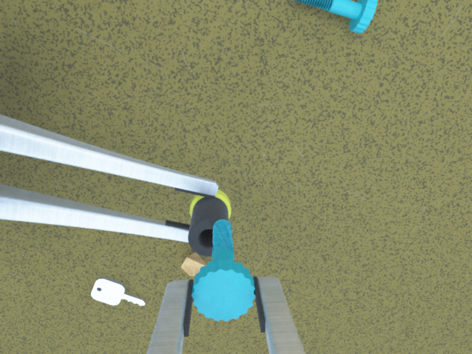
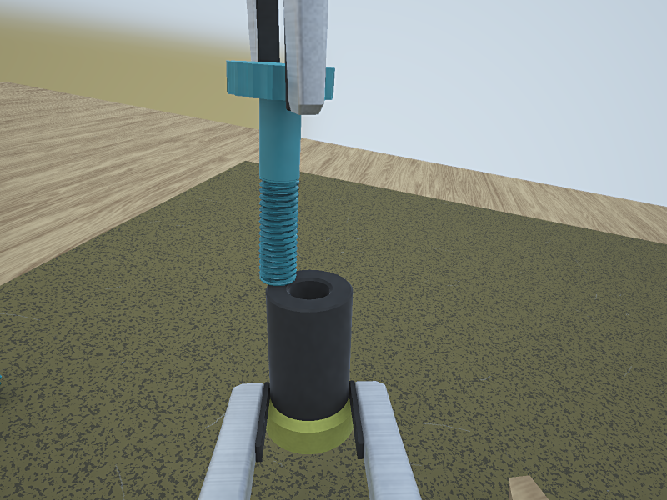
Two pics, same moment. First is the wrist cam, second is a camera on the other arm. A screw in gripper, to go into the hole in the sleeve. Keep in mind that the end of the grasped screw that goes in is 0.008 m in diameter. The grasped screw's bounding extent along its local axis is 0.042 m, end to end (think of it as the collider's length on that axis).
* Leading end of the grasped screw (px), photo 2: (277, 278)
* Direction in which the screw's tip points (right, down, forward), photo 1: [-0.06, -0.34, 0.94]
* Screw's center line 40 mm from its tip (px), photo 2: (281, 79)

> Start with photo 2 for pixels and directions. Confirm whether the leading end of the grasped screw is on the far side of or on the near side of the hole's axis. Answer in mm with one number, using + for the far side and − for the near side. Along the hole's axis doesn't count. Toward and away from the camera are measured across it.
4
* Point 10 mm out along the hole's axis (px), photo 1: (208, 250)
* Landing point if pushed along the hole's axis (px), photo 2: (277, 279)
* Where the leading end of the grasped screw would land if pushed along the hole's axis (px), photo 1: (222, 226)
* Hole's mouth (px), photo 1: (209, 238)
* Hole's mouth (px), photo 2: (309, 287)
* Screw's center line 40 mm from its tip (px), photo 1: (223, 290)
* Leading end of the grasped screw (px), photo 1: (222, 227)
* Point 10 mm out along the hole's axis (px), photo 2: (309, 243)

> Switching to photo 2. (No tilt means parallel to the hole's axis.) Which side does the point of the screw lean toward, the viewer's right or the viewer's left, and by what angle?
The viewer's left, 3°

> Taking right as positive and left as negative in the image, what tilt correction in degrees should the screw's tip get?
3°

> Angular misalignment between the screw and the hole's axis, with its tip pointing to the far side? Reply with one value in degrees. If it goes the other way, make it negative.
0
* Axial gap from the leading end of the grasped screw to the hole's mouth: 0 mm
